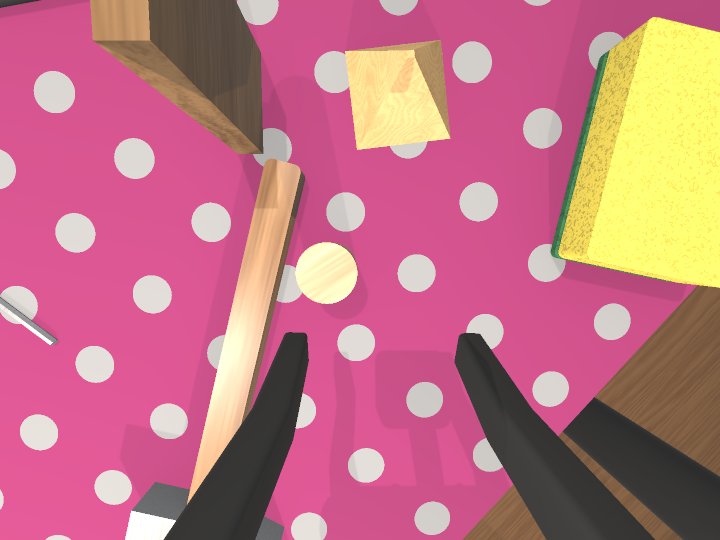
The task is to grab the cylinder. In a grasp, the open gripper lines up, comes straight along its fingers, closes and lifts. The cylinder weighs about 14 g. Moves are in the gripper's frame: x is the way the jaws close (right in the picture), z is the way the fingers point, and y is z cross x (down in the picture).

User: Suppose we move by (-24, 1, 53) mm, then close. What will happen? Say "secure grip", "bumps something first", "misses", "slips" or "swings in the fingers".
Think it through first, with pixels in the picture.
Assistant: Open fingertips: (273, 281) and (376, 282)
Their height above the table: 26 mm
Way in: clear.
The fingers overlap it by 16 mm from their tips.
Width at the pads: 26 mm
Once gripped, the pads press on it about 5° from head-on.
Weight: about 14 g
Center of mass: (329, 269)
The pads can hold that.
Answer: secure grip

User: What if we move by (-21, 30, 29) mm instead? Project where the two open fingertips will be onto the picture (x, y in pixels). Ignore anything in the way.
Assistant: (272, 361) and (382, 361)

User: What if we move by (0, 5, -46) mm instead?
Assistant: (280, 508) and (514, 507)

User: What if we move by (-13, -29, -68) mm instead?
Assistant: (82, 533) and (553, 530)

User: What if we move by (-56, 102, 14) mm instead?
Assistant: (209, 495) and (309, 494)

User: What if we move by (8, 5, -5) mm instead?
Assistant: (332, 369) and (483, 369)

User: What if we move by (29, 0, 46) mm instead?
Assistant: (382, 286) and (488, 286)

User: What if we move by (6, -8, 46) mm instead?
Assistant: (332, 270) and (442, 271)
